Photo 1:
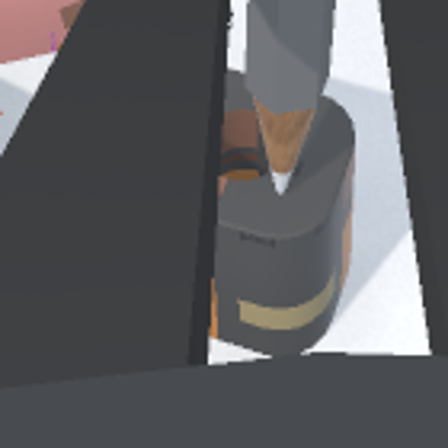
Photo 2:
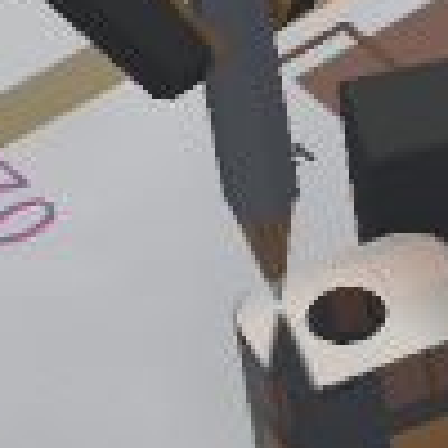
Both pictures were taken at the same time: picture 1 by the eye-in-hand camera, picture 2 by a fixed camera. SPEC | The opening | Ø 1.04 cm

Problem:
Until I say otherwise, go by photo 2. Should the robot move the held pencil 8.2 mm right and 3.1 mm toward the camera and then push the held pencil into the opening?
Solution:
Not yet. Tilt the held pencil's tail end 4° away from the camera, pivoting on its bottom. Then make that move, and slide it straight in.
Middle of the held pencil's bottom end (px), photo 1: (280, 189)
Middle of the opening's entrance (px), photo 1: (242, 144)
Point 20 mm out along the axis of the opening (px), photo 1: (238, 41)
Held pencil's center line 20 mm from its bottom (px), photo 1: (287, 79)
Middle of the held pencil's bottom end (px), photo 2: (278, 299)
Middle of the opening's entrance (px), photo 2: (346, 315)
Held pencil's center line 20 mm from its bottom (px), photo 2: (260, 192)
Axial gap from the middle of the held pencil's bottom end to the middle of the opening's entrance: 1.4 mm
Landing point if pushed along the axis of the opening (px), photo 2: (279, 306)
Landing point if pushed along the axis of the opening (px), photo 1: (280, 196)
